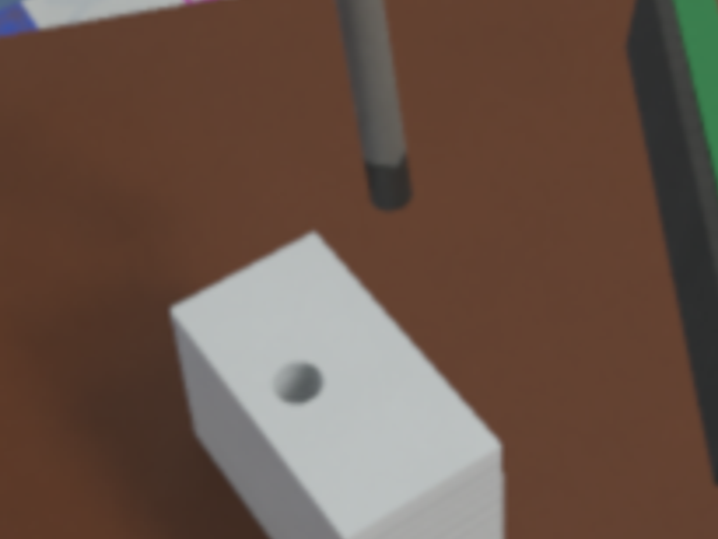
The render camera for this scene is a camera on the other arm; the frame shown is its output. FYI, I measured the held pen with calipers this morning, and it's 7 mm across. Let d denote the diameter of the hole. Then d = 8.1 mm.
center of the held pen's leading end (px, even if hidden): [391, 200]
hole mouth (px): [297, 382]
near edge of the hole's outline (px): [299, 404]
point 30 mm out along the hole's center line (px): [280, 255]
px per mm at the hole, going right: 6.5
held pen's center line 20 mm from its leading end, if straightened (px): [385, 113]
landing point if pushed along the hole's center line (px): [394, 231]
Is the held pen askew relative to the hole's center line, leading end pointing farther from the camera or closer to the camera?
closer
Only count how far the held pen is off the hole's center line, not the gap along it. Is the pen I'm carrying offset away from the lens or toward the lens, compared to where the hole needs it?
It's offset away from the lens.
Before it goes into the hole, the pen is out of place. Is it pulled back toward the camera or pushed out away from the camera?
Pushed out
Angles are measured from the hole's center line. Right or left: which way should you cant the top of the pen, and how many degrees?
Right, 3 degrees
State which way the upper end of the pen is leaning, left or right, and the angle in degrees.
Left, 3 degrees
